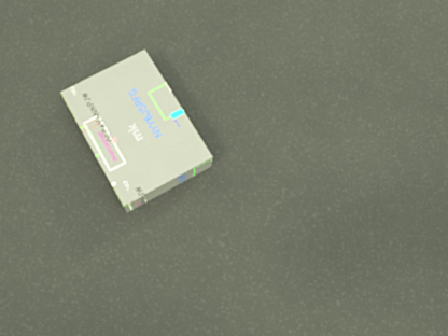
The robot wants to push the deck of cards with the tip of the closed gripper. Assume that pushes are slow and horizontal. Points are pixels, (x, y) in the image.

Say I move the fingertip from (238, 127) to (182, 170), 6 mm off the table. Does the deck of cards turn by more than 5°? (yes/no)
yes
